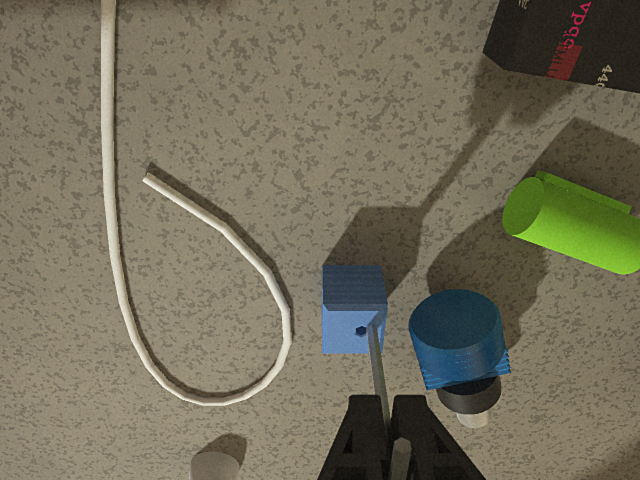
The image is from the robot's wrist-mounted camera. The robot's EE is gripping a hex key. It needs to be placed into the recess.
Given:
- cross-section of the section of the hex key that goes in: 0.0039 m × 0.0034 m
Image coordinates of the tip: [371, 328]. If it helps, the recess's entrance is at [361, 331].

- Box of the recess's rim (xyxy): [356, 327, 367, 336]
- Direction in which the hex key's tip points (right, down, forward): [-0.01, -0.55, 0.83]
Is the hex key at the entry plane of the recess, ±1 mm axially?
Yes
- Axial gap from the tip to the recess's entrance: 0 mm
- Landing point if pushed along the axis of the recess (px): [371, 328]
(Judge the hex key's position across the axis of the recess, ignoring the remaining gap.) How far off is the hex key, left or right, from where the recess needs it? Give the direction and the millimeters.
3 mm right
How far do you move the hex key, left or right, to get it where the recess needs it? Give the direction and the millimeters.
3 mm left
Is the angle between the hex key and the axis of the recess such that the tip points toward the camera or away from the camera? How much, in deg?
0°
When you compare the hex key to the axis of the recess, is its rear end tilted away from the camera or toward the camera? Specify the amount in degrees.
0°
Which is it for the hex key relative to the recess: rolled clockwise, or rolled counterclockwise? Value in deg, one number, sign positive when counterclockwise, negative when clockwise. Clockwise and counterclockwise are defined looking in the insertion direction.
0
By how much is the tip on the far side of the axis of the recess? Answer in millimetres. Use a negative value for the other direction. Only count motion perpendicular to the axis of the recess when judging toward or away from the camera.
-1
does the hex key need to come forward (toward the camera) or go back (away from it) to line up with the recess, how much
back, 1 mm
